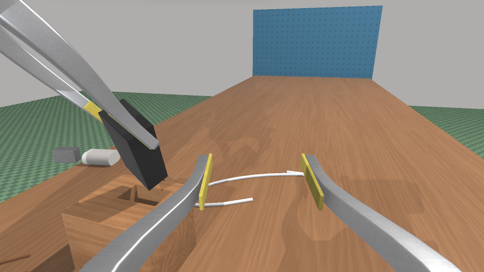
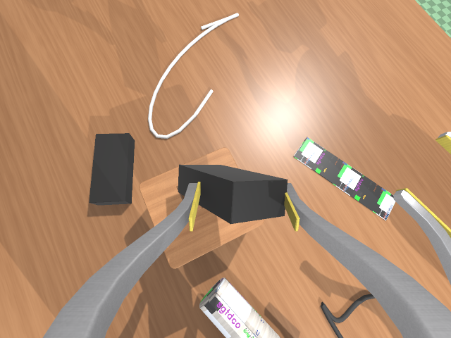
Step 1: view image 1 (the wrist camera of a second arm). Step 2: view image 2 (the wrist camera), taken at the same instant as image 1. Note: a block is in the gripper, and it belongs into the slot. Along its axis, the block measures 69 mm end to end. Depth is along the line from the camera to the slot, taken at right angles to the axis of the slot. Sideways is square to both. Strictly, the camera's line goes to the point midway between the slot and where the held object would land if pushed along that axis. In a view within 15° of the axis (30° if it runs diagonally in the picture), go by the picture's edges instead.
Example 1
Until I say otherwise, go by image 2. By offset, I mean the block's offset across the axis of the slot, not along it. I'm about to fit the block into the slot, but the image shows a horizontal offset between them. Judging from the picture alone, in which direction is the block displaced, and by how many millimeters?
Left, 3.0 mm.

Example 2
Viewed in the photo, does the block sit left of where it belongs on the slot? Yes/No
Yes

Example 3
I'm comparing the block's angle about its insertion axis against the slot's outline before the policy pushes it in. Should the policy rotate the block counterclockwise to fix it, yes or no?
Yes.

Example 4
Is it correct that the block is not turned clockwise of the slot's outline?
No

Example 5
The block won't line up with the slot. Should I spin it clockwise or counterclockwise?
Spin it 22° counterclockwise.

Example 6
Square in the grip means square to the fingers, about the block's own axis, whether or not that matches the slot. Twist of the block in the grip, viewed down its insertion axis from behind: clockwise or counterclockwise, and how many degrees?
Clockwise 4°

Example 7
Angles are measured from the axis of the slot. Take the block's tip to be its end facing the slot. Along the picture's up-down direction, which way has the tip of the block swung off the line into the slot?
Upward

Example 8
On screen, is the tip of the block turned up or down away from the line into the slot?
up

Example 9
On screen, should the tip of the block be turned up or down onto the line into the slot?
down

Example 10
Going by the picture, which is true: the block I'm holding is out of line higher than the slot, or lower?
higher

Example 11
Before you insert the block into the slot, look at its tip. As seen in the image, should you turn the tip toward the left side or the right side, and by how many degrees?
The right side, 27 degrees
